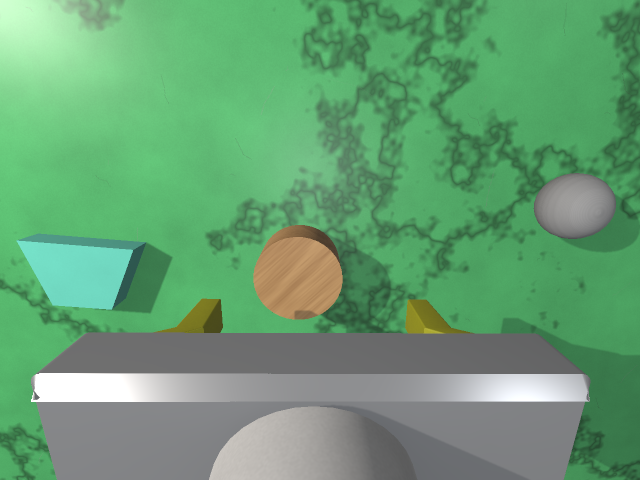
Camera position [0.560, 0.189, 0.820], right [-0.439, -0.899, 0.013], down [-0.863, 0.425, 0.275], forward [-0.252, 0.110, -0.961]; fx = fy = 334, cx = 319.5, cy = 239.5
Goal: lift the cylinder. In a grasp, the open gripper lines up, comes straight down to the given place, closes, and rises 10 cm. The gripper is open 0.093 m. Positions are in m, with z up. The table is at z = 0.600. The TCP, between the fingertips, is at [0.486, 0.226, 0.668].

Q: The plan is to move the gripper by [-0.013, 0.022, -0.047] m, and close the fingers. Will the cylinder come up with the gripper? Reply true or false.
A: false

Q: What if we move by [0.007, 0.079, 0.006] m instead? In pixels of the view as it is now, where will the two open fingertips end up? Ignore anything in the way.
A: [77, 371] and [261, 371]

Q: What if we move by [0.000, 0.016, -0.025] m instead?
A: [209, 303] and [369, 304]

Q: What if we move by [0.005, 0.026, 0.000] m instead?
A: [172, 325] and [355, 326]
